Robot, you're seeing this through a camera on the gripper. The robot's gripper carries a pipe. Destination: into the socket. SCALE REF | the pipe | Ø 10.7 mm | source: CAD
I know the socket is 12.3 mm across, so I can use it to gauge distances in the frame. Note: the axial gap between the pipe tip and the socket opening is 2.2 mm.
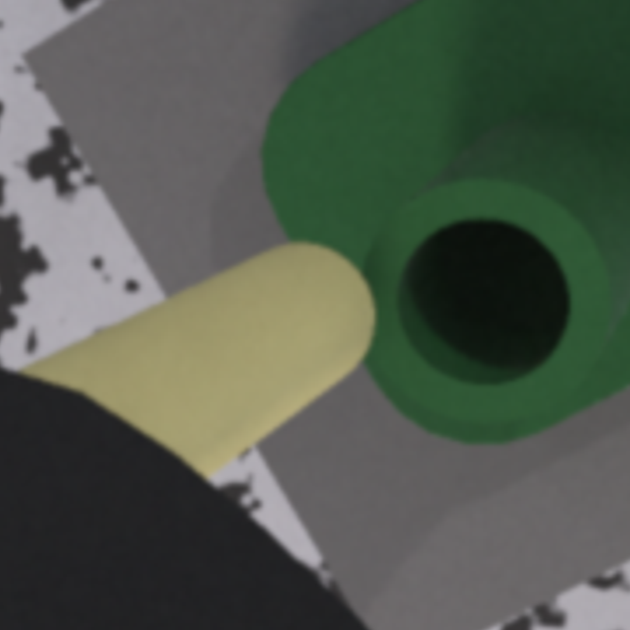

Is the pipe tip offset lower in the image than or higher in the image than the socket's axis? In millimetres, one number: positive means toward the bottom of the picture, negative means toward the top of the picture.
+1.6
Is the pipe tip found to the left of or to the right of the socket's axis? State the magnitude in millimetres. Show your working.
Tip at [300, 316], socket at [482, 302]
Gap along the axis ≈ 2.2 mm
Pushed straight in, it lands at [307, 310]
Its miss has a component of 175.3 px to the left
Scale that way ≈ 13.82 px/mm
Offset = 175.3 / 13.82 = 12.7 mm
Final answer: Left, 12.7 mm
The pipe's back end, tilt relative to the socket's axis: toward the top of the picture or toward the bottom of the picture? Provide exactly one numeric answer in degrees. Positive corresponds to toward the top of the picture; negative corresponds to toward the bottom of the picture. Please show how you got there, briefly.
Tip at [300, 316]
30 mm back along its center line: [202, 375]
If it were straight, that would be at [199, 409]
The difference has a component of 33.3 px toward the top of the picture
At about 15.36 px/mm, that's 33.3 / 15.36 = 2.2 mm
Its back end leans asin(2.2 / 30) = 4° that way, so its tip points toward the bottom of the picture
Final answer: +4
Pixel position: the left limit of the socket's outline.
[397, 295]
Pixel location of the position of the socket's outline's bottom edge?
[478, 384]
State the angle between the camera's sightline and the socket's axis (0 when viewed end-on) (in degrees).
14°
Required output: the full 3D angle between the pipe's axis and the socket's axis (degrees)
4°
